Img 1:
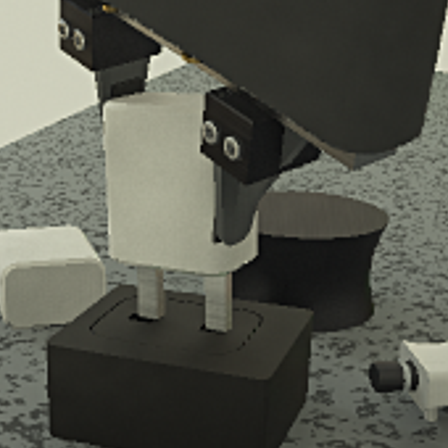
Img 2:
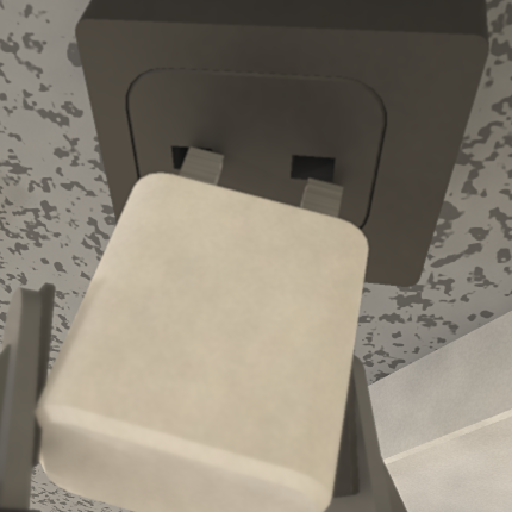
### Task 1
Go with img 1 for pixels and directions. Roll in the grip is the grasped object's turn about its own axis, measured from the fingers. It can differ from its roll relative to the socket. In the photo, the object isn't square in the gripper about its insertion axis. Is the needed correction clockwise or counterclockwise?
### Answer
Clockwise
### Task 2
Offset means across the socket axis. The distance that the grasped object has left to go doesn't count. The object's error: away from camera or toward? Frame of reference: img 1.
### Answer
Toward the camera.
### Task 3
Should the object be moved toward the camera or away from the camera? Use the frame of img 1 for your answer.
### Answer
away from the camera
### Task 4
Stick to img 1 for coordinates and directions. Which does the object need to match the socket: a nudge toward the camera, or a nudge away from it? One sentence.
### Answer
It needs a nudge away from the camera.
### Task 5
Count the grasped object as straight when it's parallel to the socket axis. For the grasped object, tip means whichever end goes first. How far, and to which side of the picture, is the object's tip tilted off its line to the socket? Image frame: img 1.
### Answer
2° to the right
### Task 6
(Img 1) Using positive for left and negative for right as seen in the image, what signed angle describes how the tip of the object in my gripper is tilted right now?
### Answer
-2°
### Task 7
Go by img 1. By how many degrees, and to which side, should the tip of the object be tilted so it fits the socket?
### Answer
2° to the left
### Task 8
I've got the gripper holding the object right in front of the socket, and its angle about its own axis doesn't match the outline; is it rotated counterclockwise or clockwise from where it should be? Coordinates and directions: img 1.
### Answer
It's rotated 11° clockwise from where it should be.
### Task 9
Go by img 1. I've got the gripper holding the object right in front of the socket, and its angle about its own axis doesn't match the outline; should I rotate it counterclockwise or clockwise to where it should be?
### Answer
Rotate it 11° counterclockwise.
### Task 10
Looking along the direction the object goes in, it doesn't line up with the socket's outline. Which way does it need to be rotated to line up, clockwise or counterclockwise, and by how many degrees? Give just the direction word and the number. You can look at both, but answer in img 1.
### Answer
counterclockwise 11
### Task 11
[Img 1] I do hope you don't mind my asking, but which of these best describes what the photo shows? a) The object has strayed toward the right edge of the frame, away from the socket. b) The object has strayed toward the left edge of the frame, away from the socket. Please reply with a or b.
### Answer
a
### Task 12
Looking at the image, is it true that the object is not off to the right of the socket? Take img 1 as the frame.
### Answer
No
